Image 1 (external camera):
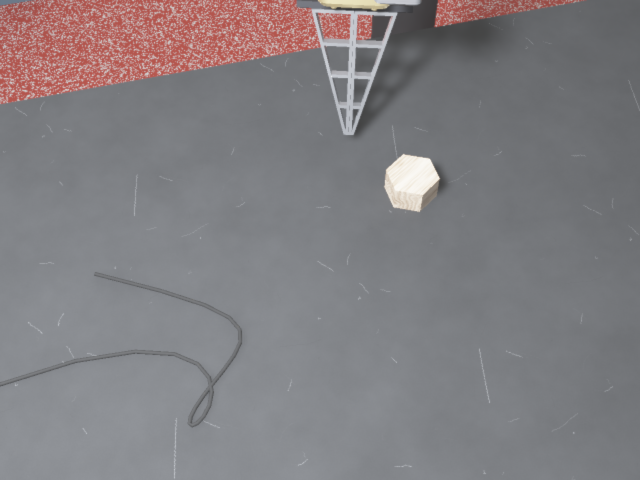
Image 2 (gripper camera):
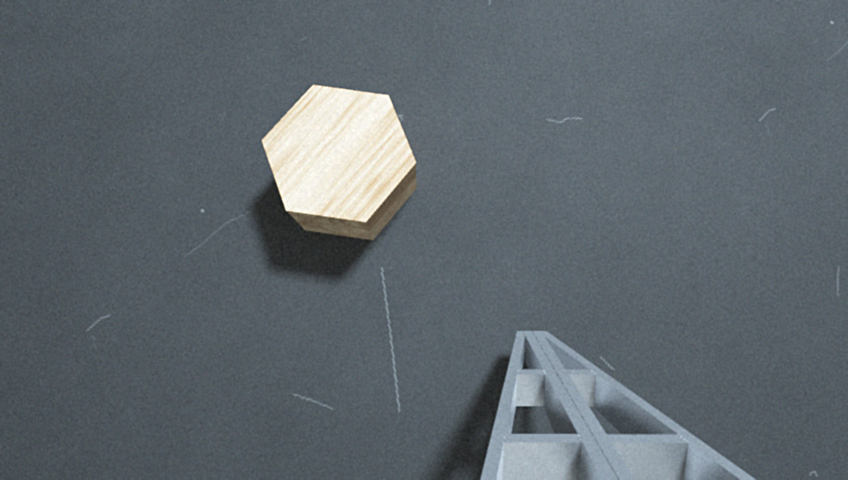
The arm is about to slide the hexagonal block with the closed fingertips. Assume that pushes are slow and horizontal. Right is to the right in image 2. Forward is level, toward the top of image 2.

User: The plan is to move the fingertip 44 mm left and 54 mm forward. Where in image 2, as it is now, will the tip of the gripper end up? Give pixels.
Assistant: (390, 174)

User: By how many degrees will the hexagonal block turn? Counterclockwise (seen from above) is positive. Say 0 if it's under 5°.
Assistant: 8
